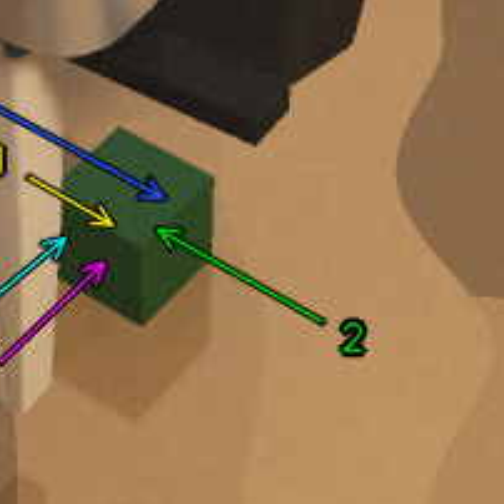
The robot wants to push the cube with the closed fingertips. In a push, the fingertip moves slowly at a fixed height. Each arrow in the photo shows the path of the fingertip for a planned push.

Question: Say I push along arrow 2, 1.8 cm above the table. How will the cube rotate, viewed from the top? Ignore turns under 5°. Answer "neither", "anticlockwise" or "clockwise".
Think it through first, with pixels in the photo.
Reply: The push goes from [322, 321] to [158, 229].
In the photo, it goes mostly left.
The center of mass is at [130, 226]. Projected to the push's height, it's at [130, 214].
The push's line passes through the center of mass.
Pushing left, through the center of mass, slides it with almost no turn.
Answer: neither
